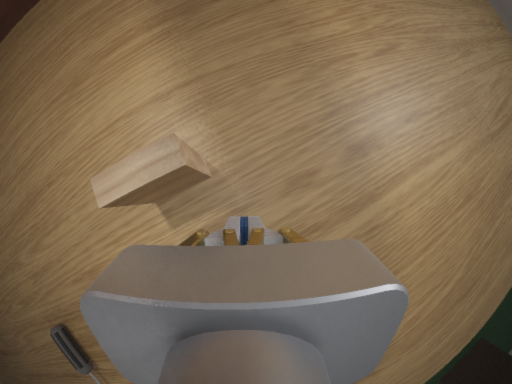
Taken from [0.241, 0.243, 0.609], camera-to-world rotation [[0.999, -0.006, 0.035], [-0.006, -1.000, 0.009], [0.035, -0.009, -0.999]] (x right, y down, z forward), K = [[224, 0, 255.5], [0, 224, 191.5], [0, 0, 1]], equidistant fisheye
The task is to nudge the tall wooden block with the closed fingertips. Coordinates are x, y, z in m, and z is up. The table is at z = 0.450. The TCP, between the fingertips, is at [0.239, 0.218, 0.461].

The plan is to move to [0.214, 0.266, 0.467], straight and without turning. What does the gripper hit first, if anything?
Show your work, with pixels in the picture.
Path of the gripper's tip: [244, 230] to [206, 158]
Height above the table: 0.011 m to 0.017 m
After 0.030 m, a finger hits the tall wooden block at [171, 181].
Answer: The tall wooden block

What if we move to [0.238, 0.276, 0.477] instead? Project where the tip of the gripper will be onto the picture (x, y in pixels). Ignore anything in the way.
[242, 139]

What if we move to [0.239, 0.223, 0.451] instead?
[244, 221]
